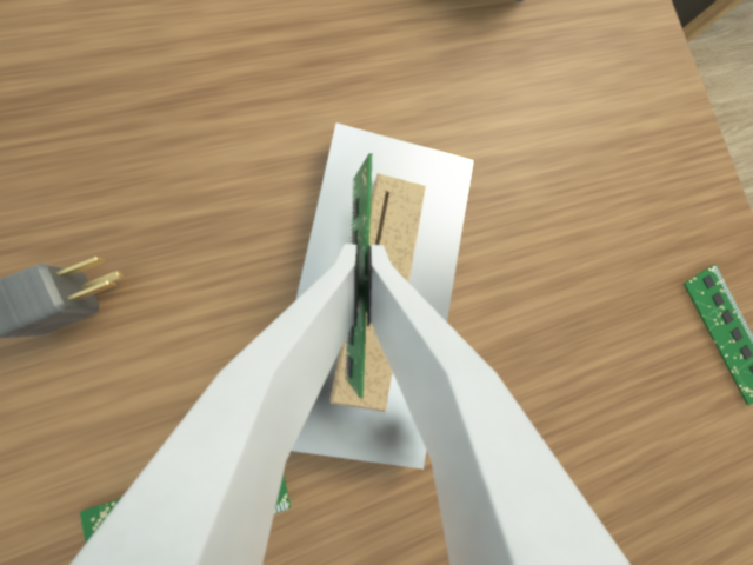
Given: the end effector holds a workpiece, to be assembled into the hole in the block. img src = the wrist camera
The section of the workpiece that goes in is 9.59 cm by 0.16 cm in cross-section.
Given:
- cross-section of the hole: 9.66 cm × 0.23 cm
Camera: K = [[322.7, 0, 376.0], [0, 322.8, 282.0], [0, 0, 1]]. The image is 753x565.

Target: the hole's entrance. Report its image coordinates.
[370, 278]
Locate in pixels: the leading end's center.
[350, 277]
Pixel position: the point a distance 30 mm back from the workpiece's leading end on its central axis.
[365, 274]
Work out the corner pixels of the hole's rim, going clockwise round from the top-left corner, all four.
[385, 194], [389, 195], [354, 370], [350, 369]
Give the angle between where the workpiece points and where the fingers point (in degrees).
31°
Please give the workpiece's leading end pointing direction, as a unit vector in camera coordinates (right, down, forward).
[-0.28, 0.03, 0.96]
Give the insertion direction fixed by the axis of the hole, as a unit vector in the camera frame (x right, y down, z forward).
[-0.16, 0.11, 0.98]
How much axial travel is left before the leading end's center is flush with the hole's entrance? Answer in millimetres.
Can't tell exactly when looking along the axis: probably 0 to 14 mm. A side view would settle it.
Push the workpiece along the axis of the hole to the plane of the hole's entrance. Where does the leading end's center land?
[348, 279]
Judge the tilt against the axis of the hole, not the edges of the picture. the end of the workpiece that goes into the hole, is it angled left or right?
left
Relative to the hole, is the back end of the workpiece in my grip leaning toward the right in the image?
Yes
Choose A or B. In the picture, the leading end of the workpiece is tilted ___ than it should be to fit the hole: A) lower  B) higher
B
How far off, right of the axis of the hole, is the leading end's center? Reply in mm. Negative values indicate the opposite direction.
-11.1
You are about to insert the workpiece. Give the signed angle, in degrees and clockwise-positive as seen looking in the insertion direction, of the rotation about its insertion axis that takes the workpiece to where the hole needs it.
+10°
